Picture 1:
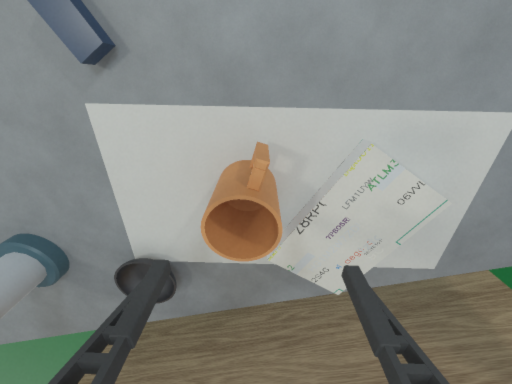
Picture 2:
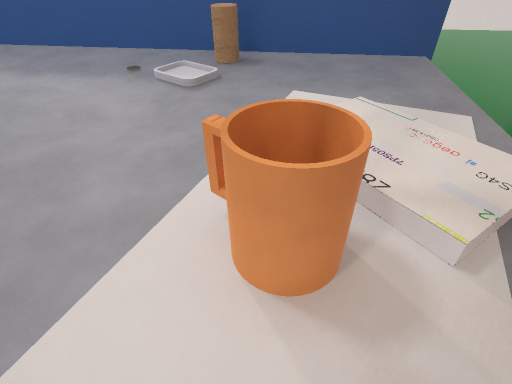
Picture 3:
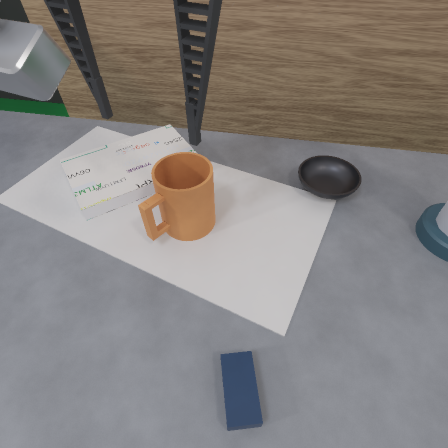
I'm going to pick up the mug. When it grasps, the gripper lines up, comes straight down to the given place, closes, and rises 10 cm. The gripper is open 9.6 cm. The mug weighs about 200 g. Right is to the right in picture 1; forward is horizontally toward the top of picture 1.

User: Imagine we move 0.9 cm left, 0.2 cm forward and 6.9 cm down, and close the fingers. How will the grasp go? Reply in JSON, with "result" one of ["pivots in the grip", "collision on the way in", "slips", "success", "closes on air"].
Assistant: {"result": "slips"}
